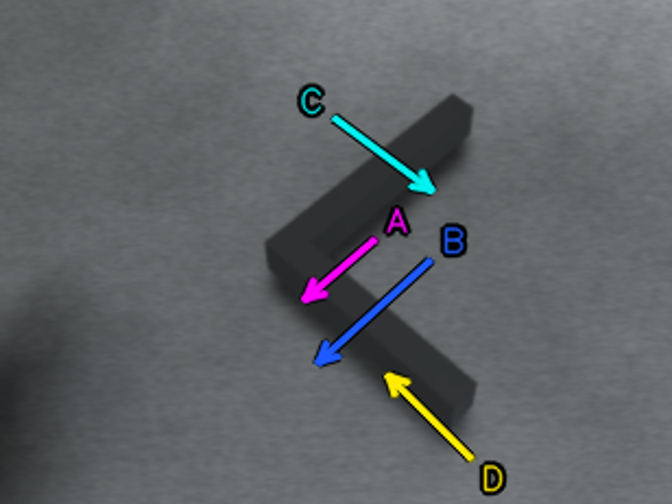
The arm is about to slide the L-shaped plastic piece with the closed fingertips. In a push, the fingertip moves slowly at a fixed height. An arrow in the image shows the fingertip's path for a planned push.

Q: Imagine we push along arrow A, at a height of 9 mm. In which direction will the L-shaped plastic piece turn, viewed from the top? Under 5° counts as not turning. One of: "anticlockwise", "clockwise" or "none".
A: none
